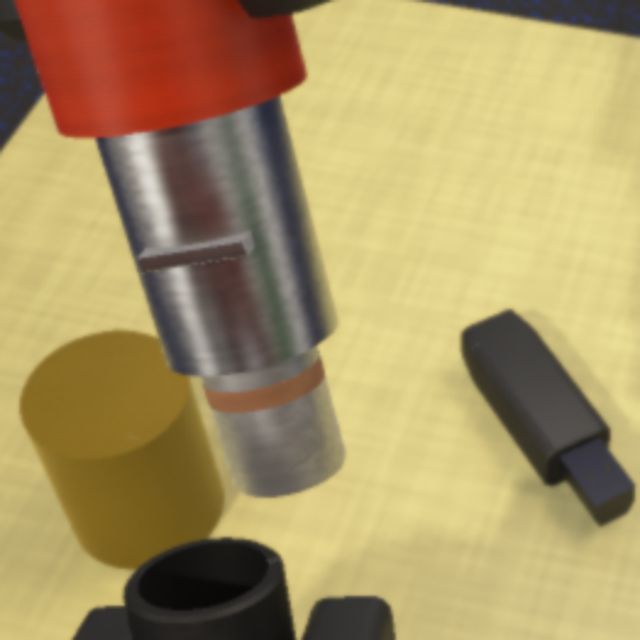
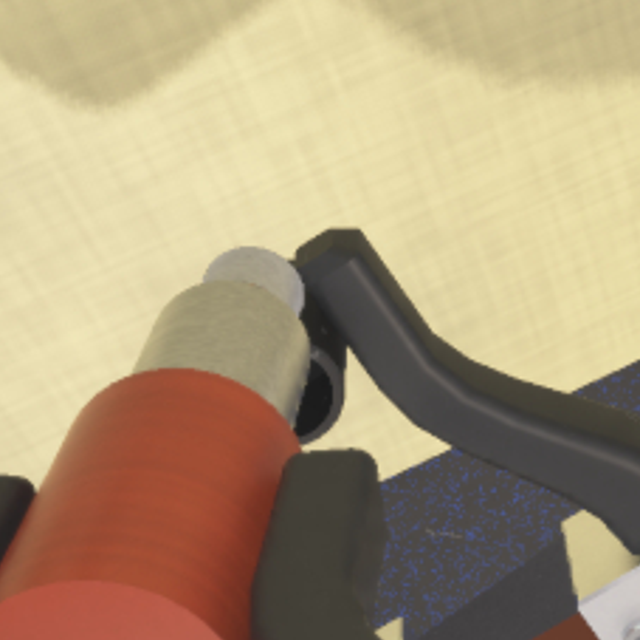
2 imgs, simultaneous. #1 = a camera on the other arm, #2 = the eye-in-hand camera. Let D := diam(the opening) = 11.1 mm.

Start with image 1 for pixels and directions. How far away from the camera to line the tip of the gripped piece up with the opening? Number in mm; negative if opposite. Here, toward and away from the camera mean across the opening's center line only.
-11
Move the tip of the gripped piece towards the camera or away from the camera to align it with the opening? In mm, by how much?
Towards, 11 mm
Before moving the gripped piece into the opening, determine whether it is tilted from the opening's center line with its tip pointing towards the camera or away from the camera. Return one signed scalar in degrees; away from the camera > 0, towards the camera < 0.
-2
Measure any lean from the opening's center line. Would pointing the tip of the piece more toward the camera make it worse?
Yes
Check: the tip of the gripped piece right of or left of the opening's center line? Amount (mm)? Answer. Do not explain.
Right, 9 mm
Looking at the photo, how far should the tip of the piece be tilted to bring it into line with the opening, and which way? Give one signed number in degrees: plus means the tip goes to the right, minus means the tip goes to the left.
-6°
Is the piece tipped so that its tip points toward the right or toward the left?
Its tip points toward the right.
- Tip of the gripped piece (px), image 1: (291, 470)
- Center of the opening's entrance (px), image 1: (203, 575)
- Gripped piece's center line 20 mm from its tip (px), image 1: (233, 271)
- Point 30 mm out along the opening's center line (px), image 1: (139, 245)
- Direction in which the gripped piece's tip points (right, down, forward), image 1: [0.17, 0.90, 0.41]
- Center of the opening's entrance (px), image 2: (282, 395)
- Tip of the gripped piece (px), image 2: (253, 290)
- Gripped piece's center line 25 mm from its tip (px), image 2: (208, 412)
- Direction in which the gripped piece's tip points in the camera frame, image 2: [-0.02, -0.40, 0.91]
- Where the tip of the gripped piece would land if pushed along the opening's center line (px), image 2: (255, 278)
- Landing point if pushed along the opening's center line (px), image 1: (295, 499)
